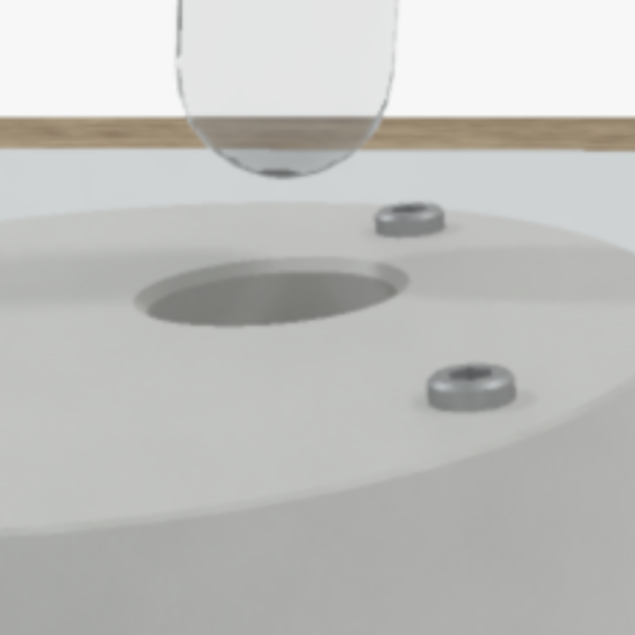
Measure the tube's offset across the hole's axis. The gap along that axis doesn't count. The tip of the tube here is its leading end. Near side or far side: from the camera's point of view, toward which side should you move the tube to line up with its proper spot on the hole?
Near side
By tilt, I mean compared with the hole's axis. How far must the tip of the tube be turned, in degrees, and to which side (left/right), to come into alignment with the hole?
7 degrees, right
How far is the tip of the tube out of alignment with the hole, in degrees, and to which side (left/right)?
7 degrees, left
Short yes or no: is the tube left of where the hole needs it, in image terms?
No
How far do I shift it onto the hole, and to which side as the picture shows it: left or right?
1.4 mm to the left
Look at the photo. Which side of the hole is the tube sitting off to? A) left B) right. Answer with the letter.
B
